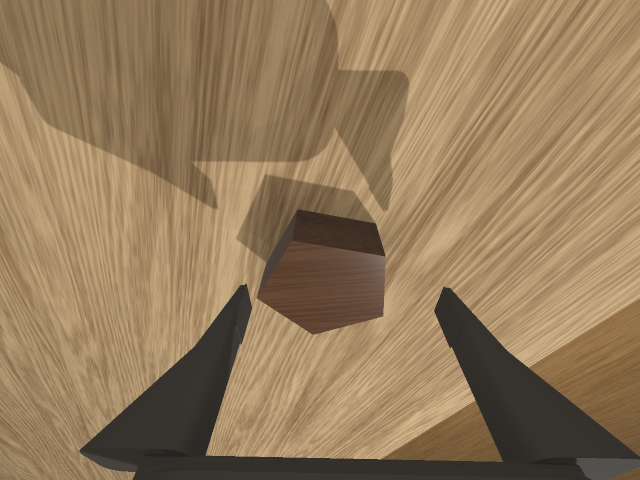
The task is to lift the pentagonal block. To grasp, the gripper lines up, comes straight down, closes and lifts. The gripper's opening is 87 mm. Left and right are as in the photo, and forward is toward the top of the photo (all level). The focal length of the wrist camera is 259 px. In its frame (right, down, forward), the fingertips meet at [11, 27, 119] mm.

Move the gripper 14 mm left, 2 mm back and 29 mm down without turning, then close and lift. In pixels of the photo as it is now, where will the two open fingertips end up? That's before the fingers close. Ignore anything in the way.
[238, 258] and [394, 260]

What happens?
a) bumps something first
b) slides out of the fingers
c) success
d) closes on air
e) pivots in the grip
c
